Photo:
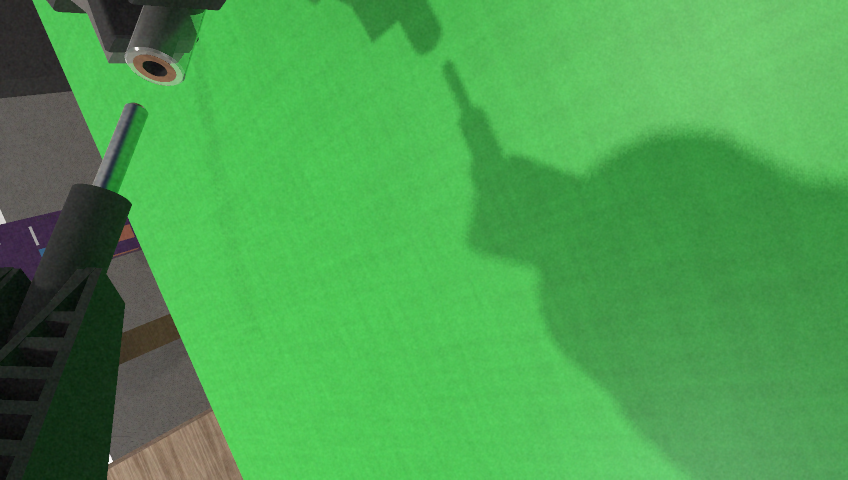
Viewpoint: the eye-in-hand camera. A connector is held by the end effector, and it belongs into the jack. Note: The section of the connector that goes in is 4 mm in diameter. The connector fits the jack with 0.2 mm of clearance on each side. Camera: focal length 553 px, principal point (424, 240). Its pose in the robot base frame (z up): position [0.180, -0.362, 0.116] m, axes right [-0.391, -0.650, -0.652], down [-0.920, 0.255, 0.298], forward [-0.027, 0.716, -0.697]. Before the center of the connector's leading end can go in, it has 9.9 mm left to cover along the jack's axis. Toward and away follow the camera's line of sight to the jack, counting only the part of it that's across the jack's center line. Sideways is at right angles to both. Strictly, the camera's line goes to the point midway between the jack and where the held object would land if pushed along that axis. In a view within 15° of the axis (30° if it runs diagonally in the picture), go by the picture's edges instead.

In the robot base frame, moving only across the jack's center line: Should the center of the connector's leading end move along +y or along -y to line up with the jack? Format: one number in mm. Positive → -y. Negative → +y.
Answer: -1.2
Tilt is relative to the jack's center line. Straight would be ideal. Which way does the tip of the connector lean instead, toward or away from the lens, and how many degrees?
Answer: Toward the lens, 4°
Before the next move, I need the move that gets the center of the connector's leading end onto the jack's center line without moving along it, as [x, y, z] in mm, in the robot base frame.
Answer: [-0.4, 1.2, -0.6]
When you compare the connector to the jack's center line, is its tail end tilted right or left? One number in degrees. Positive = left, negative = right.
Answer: 2
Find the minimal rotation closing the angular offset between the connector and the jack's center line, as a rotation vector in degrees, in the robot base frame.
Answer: [3, -1, 4]
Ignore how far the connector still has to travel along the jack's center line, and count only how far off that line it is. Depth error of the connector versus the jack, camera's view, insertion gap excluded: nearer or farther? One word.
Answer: nearer
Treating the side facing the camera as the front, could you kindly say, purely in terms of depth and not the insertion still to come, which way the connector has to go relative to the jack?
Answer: Toward the back
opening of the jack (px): (154, 68)
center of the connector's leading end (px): (137, 107)
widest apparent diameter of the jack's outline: 27 px
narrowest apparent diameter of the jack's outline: 13 px
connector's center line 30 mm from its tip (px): (76, 263)
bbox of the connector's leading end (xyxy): [129, 102, 146, 111]
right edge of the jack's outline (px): (167, 73)
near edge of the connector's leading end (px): (138, 103)
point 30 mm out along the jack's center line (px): (106, 209)
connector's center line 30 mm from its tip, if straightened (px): (84, 261)
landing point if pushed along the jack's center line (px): (152, 63)
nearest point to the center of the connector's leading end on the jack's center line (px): (140, 111)
